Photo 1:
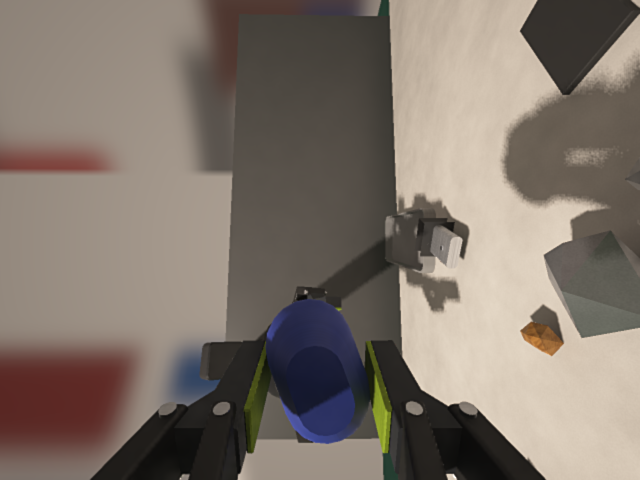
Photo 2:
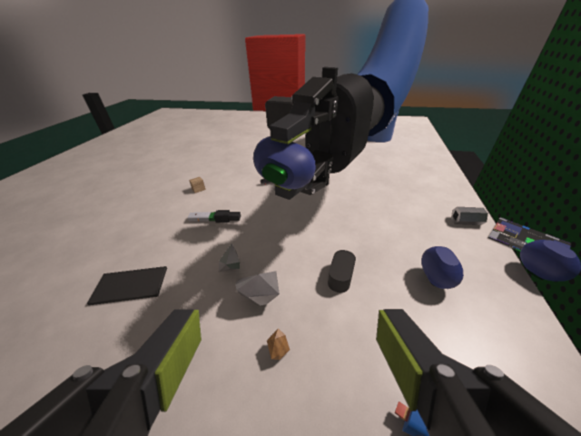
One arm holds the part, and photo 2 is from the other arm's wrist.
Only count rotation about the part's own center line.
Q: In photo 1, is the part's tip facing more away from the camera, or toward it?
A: Away

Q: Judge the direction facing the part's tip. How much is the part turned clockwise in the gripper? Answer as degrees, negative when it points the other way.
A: 20

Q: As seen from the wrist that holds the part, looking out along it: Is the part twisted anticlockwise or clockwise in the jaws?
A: Anticlockwise
